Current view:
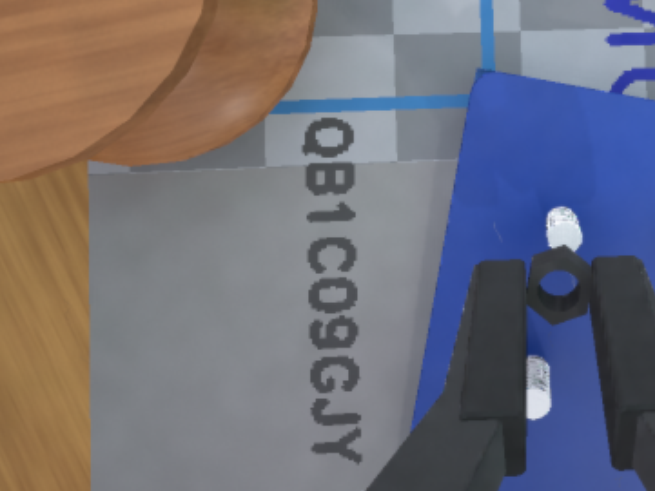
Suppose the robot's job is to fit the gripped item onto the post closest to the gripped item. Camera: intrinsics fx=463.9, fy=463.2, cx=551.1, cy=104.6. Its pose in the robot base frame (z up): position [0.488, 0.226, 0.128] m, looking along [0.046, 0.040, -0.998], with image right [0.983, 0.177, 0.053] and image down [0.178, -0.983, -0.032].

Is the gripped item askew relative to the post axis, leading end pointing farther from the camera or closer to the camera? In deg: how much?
2 degrees closer

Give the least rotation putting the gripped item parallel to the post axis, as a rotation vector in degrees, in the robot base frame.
[-2, 2, 0]

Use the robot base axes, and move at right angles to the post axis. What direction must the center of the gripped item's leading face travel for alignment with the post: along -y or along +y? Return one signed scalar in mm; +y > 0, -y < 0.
7

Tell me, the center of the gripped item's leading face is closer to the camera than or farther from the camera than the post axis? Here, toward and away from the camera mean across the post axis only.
farther

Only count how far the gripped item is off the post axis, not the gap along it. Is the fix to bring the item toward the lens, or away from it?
Toward the lens, 7 mm.

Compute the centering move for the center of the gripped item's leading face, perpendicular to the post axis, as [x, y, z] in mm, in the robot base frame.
[0.3, 7.1, 0.6]

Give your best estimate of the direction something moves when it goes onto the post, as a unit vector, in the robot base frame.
[0.00, 0.08, -1.00]
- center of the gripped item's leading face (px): (558, 276)
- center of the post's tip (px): (564, 238)
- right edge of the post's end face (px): (581, 235)
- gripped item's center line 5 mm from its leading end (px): (559, 287)
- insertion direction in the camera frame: [-0.04, -0.05, 1.00]
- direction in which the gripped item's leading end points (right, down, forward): [-0.01, -0.08, 1.00]
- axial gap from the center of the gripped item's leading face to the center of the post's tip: 4 mm
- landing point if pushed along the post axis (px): (557, 268)
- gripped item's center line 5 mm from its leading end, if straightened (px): (559, 286)
